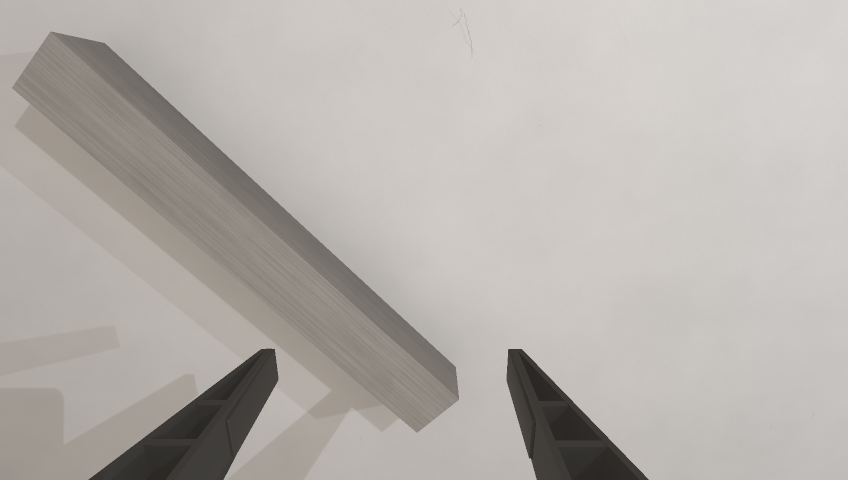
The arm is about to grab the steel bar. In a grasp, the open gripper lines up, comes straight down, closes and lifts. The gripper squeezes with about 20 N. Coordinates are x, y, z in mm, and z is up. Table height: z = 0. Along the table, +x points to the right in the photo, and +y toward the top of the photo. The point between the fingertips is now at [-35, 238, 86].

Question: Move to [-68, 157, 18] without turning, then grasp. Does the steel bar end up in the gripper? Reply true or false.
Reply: false

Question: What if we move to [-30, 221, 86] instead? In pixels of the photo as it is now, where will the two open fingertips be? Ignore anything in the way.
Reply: [297, 408] and [519, 409]
